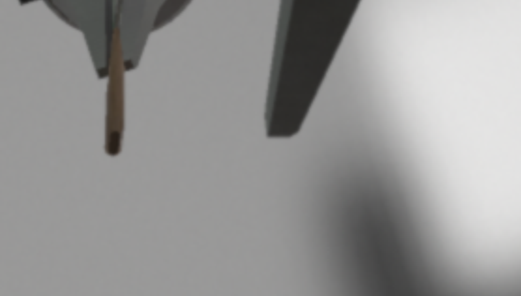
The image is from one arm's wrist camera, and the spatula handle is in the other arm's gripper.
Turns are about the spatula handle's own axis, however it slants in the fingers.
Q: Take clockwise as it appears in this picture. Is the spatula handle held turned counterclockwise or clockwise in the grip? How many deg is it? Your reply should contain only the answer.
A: Clockwise, 24°

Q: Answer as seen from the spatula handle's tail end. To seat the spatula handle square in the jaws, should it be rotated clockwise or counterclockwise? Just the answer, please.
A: Clockwise

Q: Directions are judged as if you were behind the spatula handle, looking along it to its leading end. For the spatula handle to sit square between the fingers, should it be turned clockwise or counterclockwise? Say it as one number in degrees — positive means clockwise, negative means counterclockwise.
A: +24
